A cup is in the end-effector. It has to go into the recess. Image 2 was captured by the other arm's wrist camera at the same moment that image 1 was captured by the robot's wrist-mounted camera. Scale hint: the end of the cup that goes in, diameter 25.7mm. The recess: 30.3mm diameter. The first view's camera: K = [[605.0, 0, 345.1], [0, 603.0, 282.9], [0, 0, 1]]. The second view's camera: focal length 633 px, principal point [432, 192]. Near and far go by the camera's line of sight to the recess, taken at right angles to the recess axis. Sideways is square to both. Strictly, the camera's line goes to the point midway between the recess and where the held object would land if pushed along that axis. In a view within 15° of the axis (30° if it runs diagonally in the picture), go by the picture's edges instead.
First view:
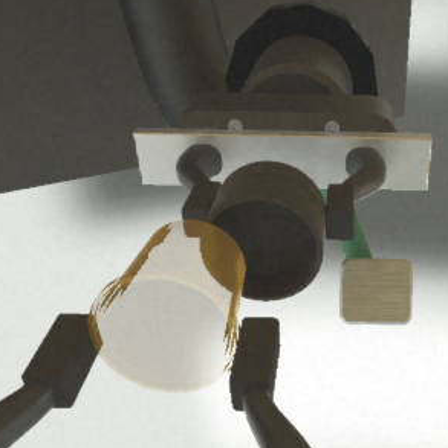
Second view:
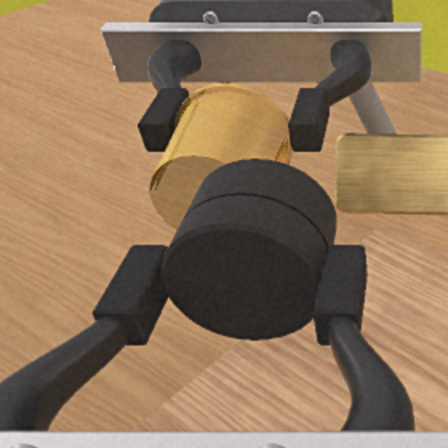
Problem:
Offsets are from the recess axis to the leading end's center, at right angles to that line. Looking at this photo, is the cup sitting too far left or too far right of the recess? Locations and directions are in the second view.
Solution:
It's sitting too far left.
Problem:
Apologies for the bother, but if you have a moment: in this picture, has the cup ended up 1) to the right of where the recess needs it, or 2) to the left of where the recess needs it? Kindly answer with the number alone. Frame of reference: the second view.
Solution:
2
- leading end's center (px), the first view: [195, 263]
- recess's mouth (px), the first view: [261, 251]
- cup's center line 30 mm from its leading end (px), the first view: [165, 335]
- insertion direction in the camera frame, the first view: [0.01, -0.55, 0.84]
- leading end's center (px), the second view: [204, 200]
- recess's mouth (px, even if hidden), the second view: [267, 216]
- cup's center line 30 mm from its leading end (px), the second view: [235, 136]
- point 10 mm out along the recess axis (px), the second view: [275, 192]
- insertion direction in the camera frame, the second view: [0.00, 0.58, -0.81]
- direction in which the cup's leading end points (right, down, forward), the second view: [0.00, 0.58, -0.81]
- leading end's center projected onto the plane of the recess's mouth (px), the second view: [197, 215]
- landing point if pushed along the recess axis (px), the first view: [200, 252]
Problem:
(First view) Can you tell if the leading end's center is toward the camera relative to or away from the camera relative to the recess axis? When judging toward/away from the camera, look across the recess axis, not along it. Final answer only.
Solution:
away
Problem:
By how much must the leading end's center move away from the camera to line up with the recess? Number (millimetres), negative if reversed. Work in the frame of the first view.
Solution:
-6
